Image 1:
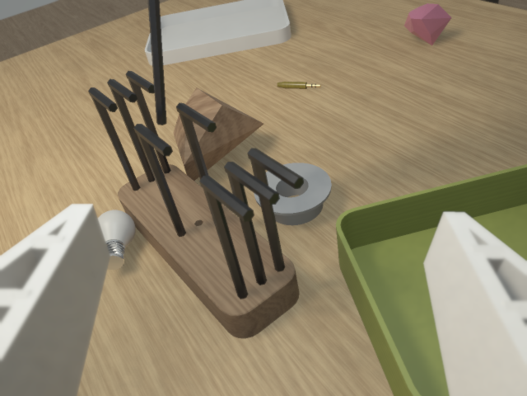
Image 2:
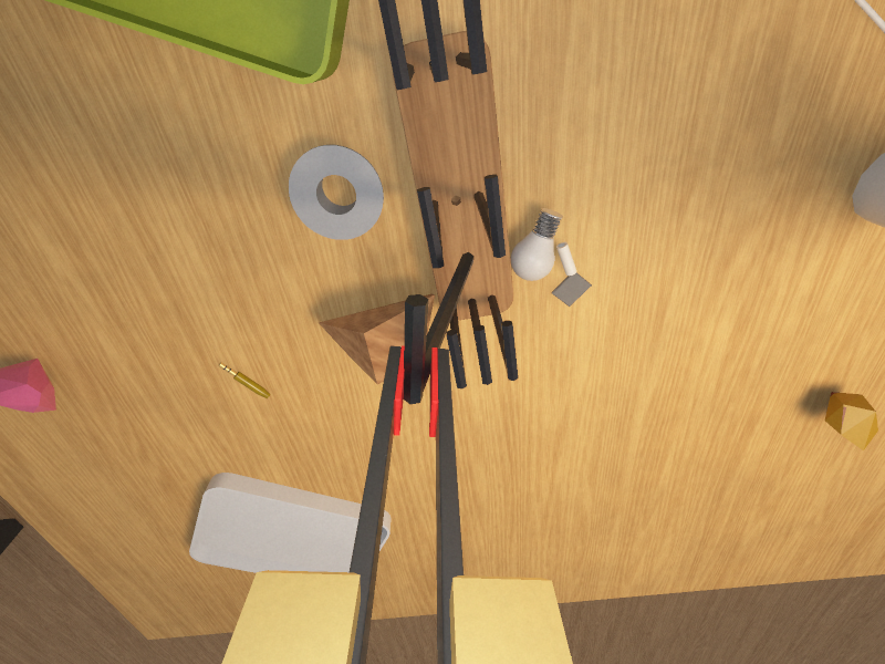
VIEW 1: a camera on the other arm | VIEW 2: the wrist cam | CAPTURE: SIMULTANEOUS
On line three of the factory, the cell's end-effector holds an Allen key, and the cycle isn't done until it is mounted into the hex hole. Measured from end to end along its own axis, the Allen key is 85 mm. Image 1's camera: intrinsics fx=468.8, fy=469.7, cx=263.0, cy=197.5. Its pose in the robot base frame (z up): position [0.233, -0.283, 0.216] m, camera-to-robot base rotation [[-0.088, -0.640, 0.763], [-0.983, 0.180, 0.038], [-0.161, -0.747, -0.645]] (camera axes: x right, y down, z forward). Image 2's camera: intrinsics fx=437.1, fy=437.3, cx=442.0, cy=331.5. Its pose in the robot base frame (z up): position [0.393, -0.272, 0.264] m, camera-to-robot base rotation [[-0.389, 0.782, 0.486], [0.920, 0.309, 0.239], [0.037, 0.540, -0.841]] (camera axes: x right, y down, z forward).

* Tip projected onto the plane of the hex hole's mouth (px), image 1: (196, 220)
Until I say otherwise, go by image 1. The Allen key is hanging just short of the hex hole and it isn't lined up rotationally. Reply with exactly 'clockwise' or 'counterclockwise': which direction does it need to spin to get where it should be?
counterclockwise
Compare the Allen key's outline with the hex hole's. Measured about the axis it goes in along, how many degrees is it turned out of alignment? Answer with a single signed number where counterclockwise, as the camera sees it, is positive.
-14 degrees
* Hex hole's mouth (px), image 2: (456, 200)
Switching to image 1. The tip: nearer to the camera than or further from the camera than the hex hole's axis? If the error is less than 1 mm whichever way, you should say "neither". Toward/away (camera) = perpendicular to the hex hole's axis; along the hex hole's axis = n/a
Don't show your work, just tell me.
Further
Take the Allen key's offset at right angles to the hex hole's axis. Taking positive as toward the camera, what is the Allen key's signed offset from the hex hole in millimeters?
-3 mm
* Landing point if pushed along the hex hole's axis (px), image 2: (457, 206)
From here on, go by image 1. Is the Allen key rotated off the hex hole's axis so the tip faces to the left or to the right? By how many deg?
15° left
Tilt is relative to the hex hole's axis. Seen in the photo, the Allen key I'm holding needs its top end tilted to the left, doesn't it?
Yes
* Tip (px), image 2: (468, 257)
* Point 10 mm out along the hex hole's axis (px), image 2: (457, 206)
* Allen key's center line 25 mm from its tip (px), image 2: (456, 286)
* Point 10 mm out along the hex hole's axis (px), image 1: (194, 211)
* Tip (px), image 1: (161, 123)
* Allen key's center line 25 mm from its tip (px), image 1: (158, 77)
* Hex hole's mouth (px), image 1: (198, 222)
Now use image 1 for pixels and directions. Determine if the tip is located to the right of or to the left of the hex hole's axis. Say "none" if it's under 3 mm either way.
none
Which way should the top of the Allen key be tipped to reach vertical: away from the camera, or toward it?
toward
